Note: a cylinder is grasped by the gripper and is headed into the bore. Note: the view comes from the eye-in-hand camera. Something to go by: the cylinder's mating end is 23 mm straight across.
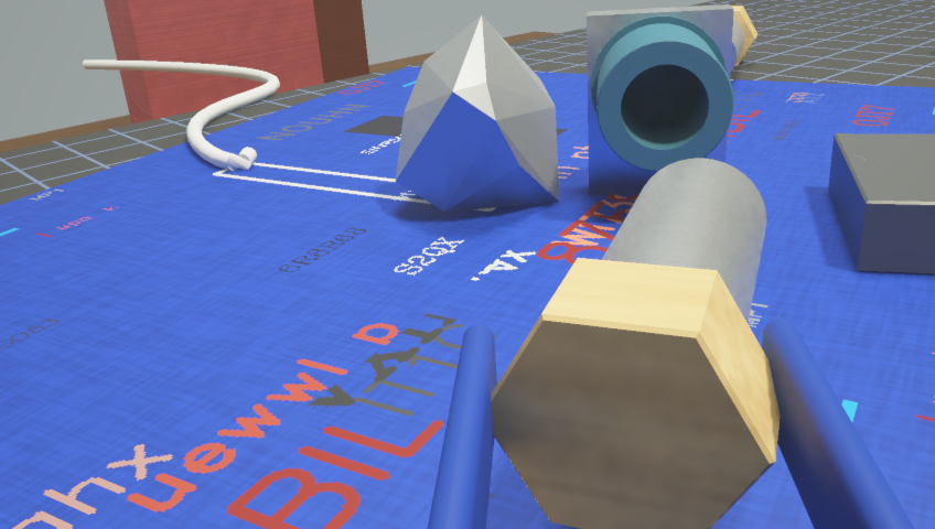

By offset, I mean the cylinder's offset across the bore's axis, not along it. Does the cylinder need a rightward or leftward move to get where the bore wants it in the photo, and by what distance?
Leftward, 1.0 mm
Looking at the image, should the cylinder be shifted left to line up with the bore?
Yes
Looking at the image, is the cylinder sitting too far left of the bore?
No
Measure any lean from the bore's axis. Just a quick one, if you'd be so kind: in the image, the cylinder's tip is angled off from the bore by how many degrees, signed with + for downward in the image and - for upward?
-2°
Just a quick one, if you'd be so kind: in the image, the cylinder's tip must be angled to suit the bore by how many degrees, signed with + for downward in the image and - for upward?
+2°
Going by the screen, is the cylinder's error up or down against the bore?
The error is down on the screen.
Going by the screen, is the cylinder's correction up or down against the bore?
The correction is up on the screen.
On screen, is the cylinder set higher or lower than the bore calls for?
lower
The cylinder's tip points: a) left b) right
b
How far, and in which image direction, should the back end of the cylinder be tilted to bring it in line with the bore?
13° to the right
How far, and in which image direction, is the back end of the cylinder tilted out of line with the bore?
13° to the left
